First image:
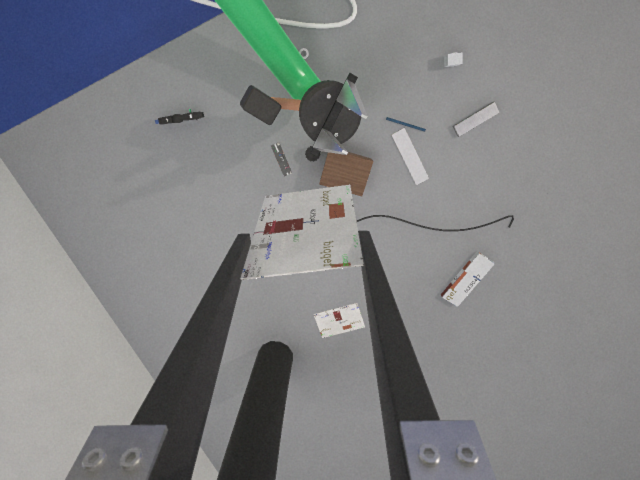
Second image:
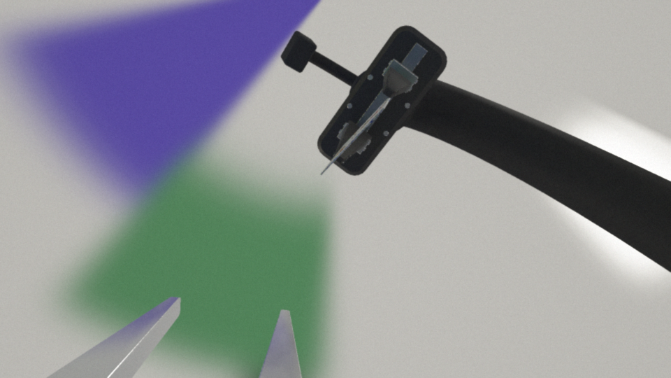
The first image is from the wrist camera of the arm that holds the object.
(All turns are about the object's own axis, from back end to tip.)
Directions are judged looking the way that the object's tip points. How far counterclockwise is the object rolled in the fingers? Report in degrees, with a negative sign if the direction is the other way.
6.6
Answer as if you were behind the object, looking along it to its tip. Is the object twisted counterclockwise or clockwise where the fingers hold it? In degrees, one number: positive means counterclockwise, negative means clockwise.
6.6
